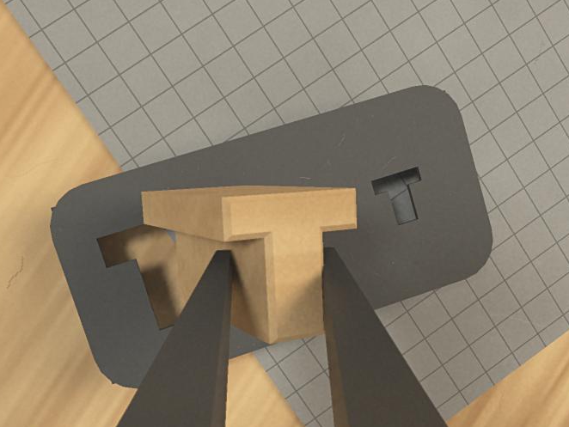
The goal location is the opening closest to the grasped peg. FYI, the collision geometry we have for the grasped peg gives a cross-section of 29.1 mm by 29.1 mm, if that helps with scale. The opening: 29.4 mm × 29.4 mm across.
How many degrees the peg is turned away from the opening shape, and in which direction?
13° clockwise
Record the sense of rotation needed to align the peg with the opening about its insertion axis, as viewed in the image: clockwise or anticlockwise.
anticlockwise
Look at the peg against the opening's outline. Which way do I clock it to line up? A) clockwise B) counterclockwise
B
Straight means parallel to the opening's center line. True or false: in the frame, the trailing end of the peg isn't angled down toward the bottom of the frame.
False
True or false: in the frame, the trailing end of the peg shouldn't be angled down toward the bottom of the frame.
True
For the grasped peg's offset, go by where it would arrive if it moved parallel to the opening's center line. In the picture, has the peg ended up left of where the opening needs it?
No
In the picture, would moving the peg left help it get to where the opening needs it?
Yes
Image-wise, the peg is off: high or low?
High
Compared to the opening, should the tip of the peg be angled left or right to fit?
Right.
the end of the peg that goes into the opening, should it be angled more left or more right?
right
